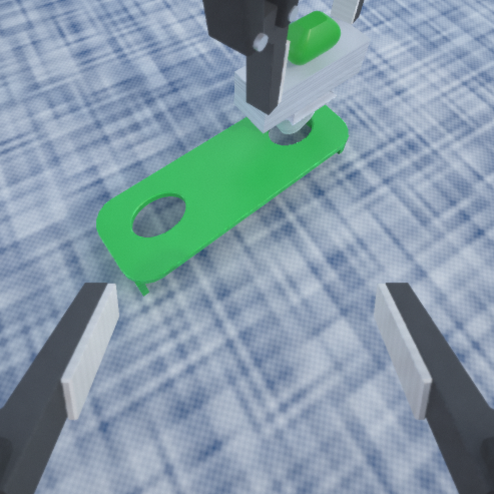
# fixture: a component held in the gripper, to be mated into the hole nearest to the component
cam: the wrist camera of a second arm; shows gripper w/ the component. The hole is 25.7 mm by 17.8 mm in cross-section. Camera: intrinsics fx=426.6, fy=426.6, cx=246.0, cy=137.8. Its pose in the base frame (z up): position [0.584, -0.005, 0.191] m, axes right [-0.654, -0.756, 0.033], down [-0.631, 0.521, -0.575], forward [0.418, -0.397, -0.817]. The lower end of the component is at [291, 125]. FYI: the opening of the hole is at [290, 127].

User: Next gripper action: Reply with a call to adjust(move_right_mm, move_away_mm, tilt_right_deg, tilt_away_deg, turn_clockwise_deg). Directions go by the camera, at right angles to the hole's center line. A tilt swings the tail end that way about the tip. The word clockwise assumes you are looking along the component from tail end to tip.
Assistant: adjust(-0.1, -0.2, 0, 0, 0)
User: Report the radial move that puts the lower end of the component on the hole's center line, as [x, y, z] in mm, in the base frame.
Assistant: [0.0, 0.2, 0.0]
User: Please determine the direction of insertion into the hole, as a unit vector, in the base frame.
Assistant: [0.00, 0.00, -1.00]
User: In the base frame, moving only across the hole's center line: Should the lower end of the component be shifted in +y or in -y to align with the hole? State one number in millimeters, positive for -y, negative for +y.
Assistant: -0.2
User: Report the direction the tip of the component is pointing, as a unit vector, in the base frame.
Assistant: [0.00, 0.00, -1.00]
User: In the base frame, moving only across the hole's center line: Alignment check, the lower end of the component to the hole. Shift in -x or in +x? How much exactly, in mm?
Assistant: 0.0 mm
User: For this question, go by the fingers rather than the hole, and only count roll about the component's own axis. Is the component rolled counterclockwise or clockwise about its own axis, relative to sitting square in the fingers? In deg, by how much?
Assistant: 15° clockwise
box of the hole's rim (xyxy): [268, 111, 312, 144]
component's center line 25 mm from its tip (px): [297, 92]
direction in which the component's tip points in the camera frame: [-0.03, 0.58, 0.82]
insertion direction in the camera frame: [-0.03, 0.58, 0.82]
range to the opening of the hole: 21.6 cm
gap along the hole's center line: 1.4 mm
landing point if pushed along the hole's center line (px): [291, 127]
